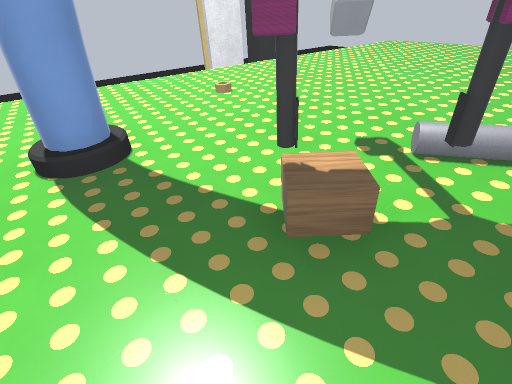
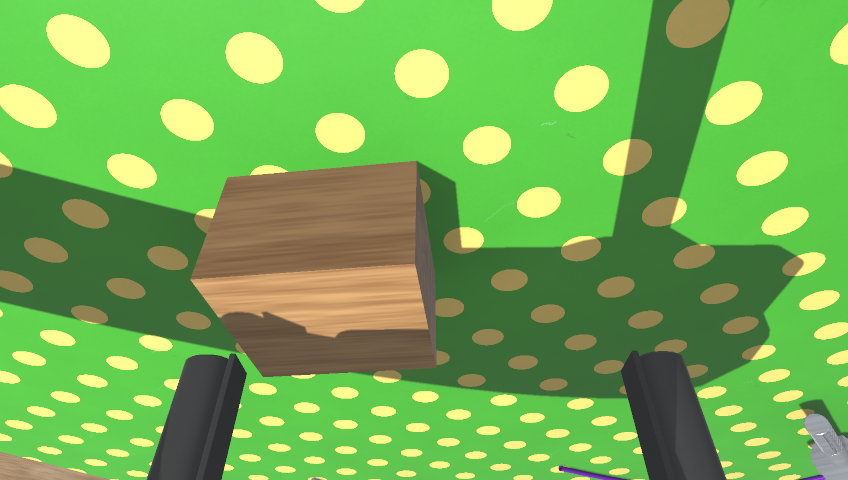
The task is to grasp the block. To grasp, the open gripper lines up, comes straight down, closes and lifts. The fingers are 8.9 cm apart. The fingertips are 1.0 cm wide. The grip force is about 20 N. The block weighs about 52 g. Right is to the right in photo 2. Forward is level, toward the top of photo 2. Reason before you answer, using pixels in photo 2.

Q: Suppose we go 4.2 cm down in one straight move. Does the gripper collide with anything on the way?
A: Path of the gripper's tip: (432, 361) to (431, 227)
Height above the table: 4.8 cm to 0.6 cm
After 1.4 cm, a finger hits the block at (219, 316).
Answer: Yes.
